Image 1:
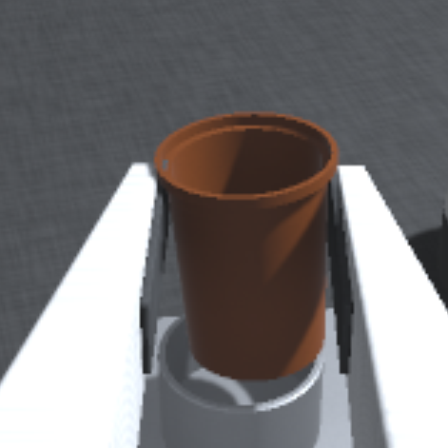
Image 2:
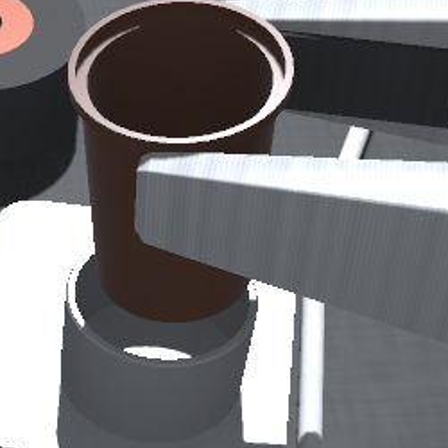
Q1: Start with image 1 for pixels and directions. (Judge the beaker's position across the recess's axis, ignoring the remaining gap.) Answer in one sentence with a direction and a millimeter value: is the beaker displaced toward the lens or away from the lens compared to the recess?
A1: It is displaced 1.0 mm toward the lens.
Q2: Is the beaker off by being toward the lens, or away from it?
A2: Toward the lens, 1.0 mm.
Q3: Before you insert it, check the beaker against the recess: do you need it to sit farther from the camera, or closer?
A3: Farther
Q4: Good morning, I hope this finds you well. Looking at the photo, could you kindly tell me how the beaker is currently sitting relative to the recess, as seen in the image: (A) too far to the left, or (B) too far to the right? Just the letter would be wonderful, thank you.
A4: B
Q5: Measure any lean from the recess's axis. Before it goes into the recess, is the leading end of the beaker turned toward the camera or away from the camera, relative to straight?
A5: toward
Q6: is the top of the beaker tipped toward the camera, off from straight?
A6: no
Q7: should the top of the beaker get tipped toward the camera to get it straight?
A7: yes
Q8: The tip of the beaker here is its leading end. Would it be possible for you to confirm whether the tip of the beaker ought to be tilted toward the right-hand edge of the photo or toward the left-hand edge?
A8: It ought to be tilted toward the left-hand edge.
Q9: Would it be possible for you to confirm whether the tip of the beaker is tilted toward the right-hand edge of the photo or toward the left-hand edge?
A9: It is tilted toward the right-hand edge.
